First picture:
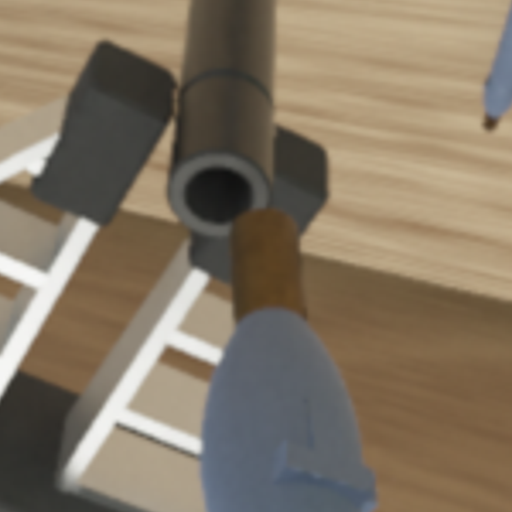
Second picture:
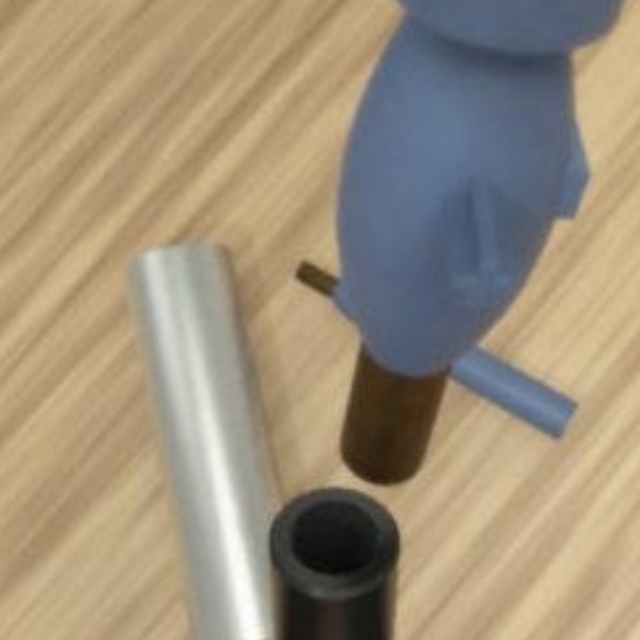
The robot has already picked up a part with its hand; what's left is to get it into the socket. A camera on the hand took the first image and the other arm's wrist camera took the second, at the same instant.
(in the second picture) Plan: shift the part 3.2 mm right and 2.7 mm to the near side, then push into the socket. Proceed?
Not yet. That move goes the wrong way. Tilt the part's rear end 7 degrees left and 4 degrees to the far side, pivoting on its tip. Move the part 3.2 mm left and 2.7 mm to the near side. Then push it straight in.
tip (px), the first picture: (263, 232)
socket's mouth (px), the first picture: (218, 195)
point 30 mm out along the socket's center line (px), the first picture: (201, 427)
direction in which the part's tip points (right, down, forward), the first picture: [-0.07, -0.72, 0.69]
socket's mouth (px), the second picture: (334, 537)
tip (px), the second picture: (381, 451)
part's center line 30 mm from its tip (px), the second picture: (468, 111)
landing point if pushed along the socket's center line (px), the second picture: (378, 507)
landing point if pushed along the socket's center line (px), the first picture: (264, 190)
